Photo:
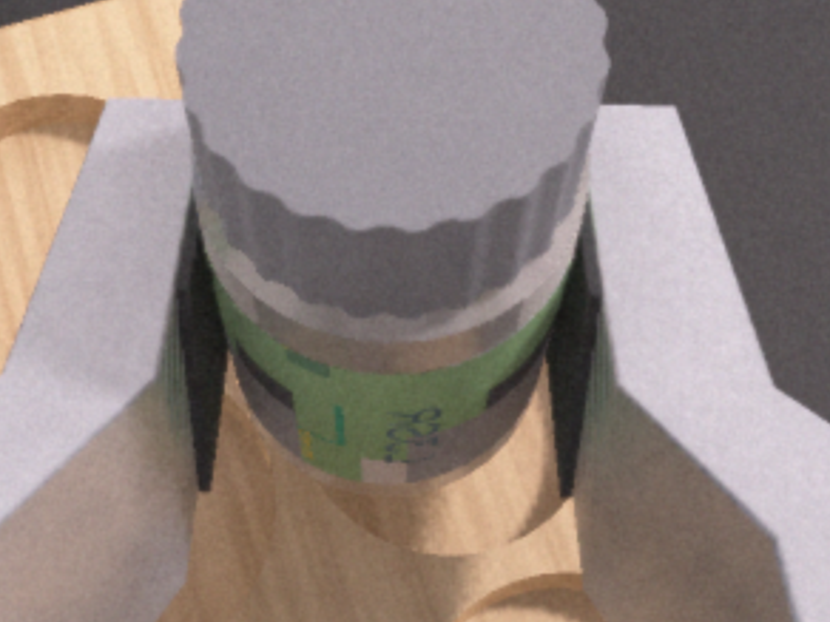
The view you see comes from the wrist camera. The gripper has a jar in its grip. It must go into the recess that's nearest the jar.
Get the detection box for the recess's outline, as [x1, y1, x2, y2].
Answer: [296, 263, 597, 554]

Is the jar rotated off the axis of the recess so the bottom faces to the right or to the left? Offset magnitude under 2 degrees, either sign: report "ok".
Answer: ok

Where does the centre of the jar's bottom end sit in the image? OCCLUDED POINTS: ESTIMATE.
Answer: [387, 352]

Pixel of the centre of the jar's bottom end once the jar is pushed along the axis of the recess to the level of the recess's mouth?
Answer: [386, 397]

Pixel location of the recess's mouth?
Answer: [446, 401]

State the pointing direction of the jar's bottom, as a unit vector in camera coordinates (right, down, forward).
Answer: [0.00, 0.52, 0.85]

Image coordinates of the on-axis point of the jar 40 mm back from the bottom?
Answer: [390, 117]

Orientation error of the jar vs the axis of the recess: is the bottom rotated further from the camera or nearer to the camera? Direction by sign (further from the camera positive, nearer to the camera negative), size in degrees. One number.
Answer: 0.0

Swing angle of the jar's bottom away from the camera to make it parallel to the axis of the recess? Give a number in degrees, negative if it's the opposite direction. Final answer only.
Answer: 0.0
